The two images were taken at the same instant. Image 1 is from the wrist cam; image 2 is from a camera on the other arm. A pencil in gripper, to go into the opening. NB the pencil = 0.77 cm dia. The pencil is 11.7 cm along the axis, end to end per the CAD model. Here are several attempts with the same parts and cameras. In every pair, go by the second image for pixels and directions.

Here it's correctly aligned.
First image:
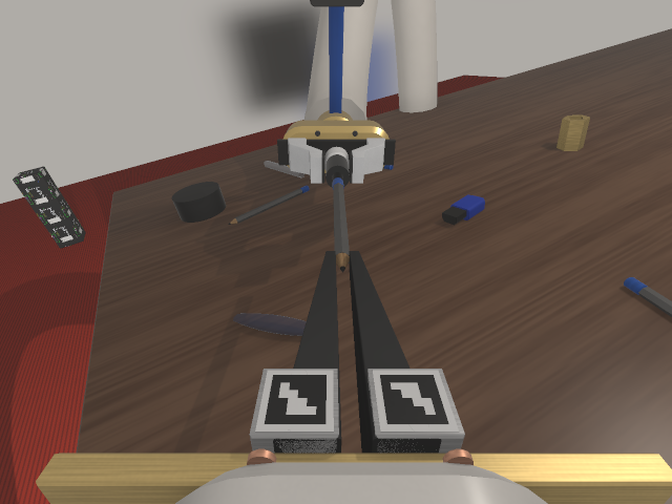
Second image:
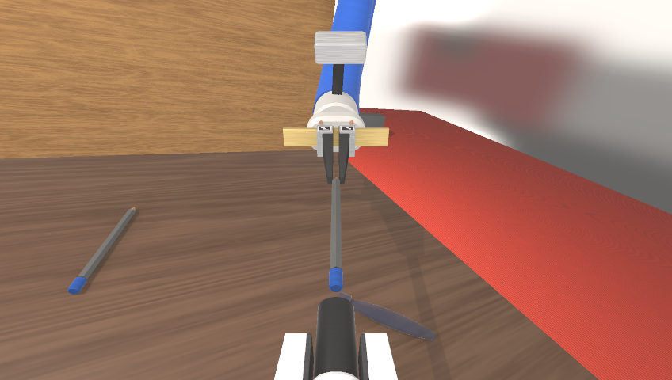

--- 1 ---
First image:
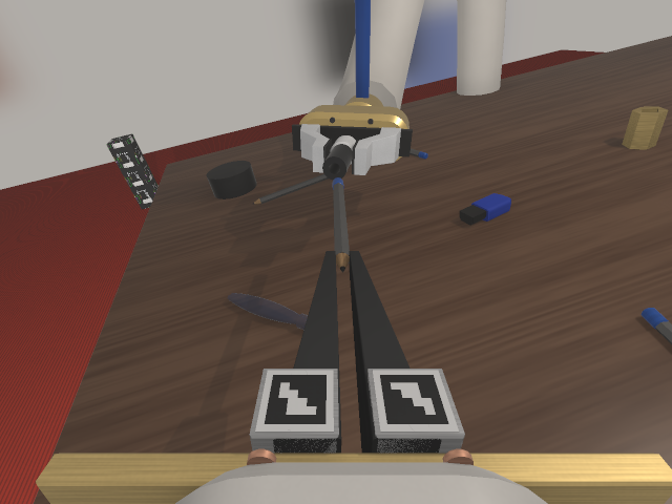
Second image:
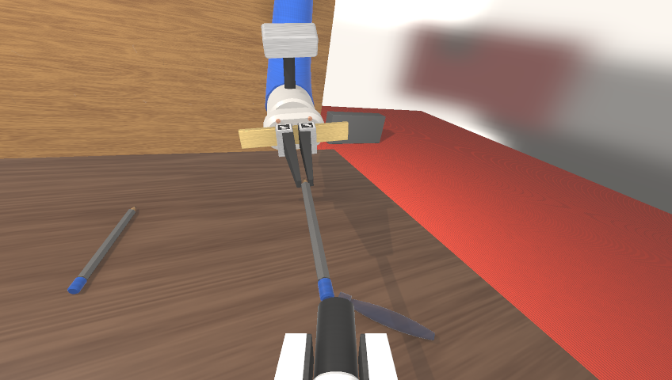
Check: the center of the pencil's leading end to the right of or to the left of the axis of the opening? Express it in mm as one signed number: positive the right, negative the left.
-4.2

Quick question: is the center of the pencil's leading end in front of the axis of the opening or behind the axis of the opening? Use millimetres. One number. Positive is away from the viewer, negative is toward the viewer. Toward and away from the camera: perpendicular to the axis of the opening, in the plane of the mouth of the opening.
6.5

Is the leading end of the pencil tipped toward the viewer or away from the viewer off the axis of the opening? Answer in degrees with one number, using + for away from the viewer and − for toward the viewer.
3

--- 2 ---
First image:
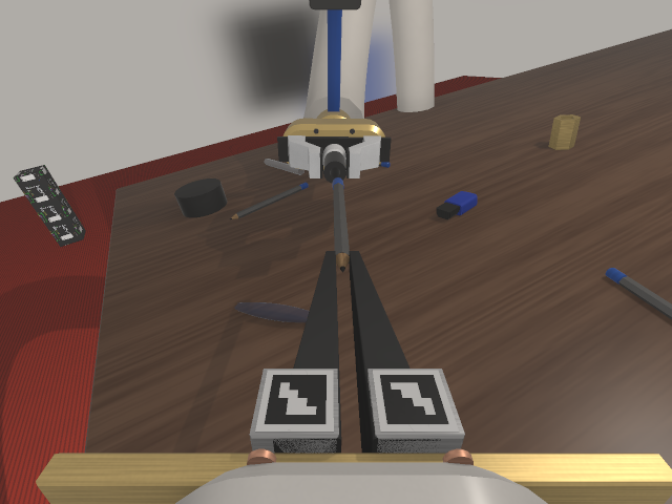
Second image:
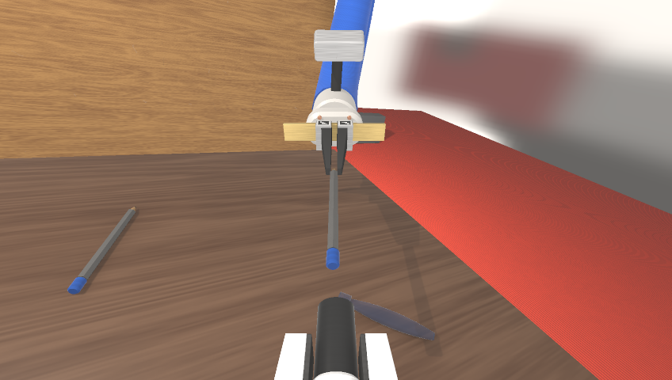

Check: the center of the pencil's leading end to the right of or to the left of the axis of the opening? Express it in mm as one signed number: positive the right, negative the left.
-1.8

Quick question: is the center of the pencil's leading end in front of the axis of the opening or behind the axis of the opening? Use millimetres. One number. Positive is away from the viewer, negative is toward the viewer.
-0.7

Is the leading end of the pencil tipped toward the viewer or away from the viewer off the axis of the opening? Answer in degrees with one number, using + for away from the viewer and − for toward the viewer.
0

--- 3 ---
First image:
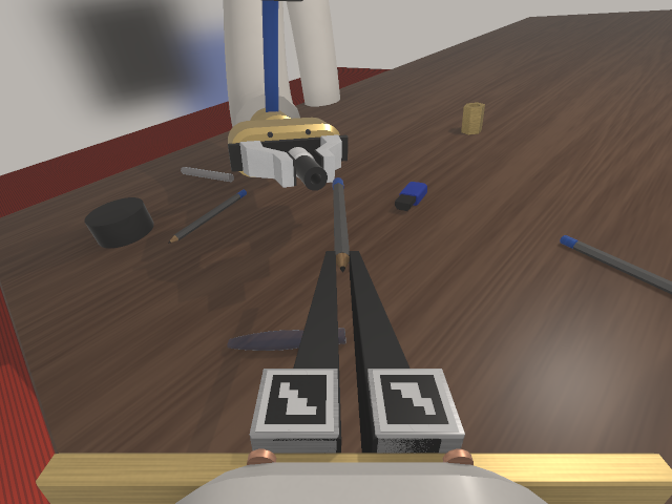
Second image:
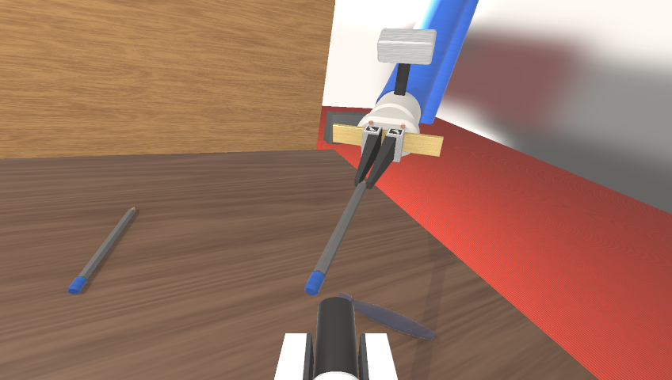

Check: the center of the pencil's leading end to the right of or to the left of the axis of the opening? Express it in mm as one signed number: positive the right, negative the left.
-13.1

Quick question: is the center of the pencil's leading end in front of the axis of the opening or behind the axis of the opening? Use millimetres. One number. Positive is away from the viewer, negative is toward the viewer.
1.5

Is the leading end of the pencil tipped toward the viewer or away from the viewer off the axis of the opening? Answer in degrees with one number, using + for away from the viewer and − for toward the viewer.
2

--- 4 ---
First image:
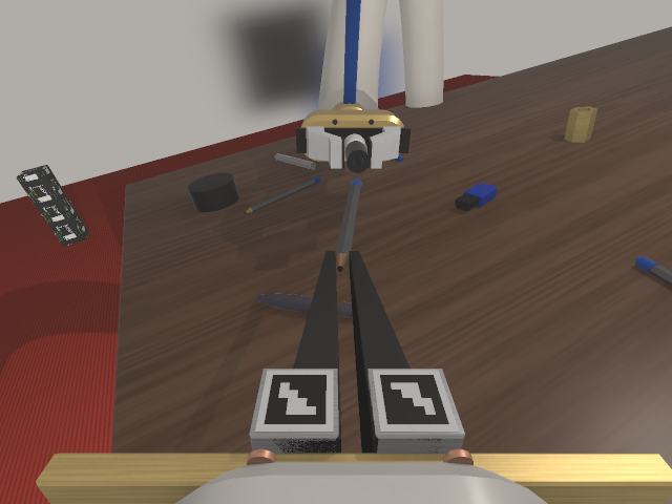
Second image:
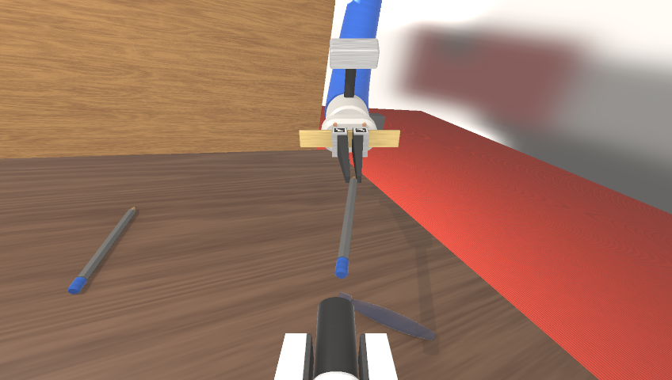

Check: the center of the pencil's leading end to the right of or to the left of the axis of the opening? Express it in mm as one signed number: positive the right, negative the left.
2.8

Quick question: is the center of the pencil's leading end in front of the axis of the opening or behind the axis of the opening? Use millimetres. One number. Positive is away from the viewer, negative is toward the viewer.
8.0

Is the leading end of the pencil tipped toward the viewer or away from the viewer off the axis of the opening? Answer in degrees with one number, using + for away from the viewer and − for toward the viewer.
0
